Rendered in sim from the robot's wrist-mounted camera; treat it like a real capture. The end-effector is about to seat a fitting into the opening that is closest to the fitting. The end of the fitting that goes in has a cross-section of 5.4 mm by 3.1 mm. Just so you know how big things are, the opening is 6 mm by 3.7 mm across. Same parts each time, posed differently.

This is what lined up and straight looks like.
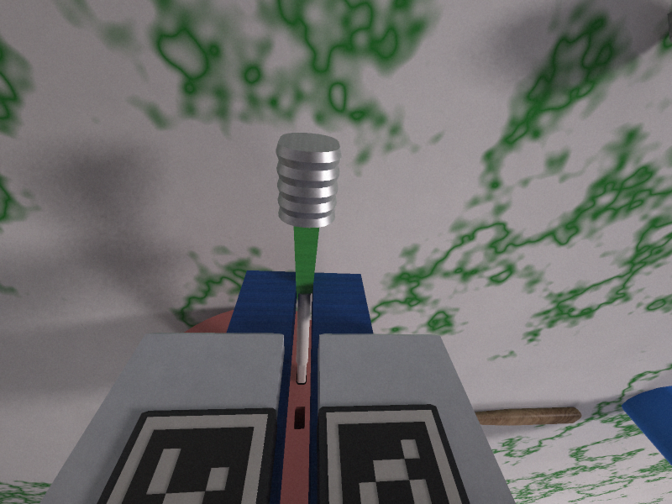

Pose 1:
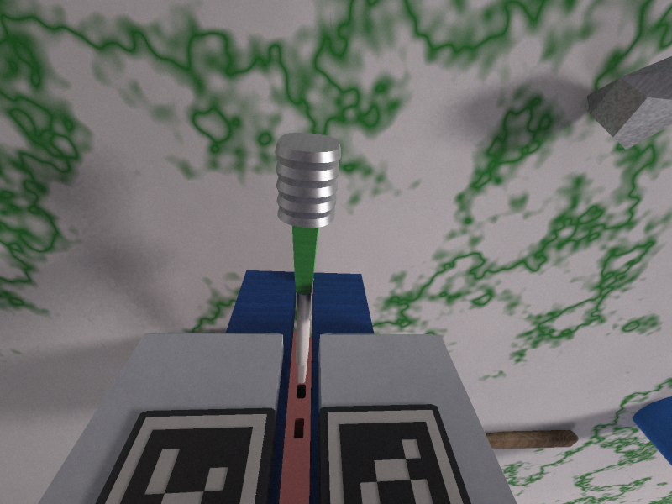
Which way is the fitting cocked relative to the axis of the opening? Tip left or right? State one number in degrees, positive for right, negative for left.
0.2

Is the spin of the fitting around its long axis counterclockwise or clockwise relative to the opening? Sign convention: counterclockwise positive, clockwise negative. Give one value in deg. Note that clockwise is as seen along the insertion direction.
-4.6

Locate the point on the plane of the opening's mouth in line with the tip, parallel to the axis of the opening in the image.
(300, 398)

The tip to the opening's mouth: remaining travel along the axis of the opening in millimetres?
15 mm
